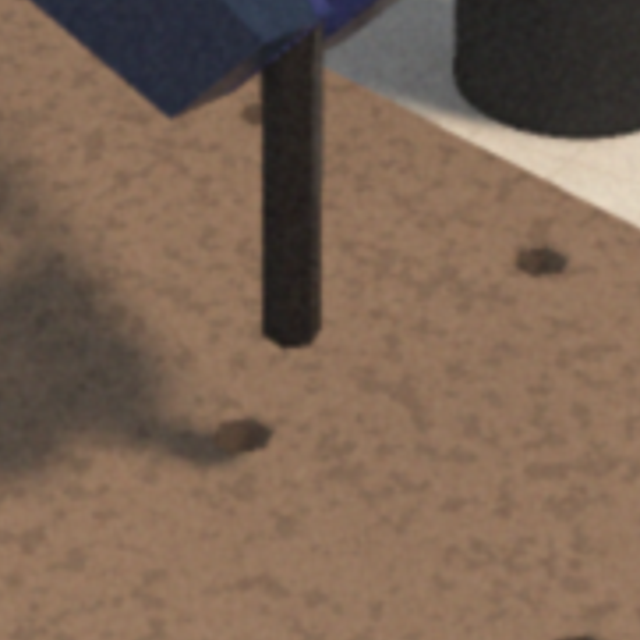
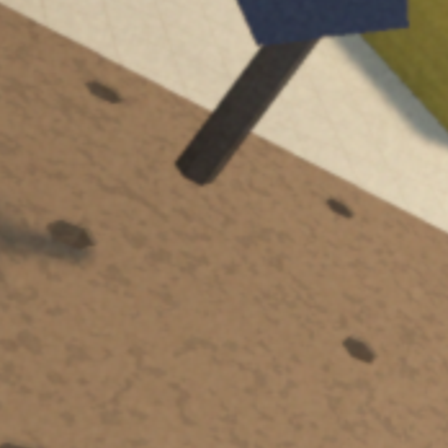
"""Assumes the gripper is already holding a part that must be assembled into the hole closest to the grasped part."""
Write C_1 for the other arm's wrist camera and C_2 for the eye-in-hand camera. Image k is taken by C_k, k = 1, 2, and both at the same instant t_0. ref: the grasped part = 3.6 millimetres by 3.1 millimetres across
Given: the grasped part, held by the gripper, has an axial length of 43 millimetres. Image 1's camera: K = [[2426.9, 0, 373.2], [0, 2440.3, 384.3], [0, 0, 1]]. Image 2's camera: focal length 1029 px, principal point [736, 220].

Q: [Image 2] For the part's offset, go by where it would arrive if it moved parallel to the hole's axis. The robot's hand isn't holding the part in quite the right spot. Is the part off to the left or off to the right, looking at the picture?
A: It's off to the right.

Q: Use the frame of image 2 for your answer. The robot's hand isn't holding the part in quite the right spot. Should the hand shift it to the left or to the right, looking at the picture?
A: It should shift it to the left.

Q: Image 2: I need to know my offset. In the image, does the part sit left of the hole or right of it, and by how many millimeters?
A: Right of it, 5.0 mm

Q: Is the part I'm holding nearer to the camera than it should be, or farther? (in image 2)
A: It's farther than it should be.

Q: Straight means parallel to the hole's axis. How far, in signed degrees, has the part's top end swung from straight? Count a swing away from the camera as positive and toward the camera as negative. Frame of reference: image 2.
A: +2°
